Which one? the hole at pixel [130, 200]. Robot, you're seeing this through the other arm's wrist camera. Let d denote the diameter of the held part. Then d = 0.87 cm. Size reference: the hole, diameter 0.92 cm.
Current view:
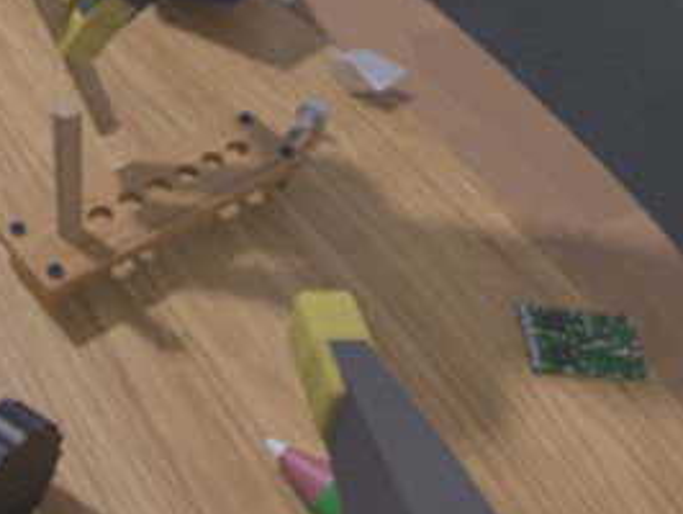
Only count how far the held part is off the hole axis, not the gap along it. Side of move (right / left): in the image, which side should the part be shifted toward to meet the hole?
Right
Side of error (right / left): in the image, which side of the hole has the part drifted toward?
Left
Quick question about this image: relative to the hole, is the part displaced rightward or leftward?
It's displaced leftward.
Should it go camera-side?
Yes.
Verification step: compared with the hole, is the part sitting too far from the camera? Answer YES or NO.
YES
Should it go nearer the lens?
Yes
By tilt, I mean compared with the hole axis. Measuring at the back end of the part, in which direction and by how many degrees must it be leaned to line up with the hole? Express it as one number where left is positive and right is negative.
-21°
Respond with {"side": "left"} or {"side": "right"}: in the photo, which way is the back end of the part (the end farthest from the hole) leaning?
{"side": "left"}
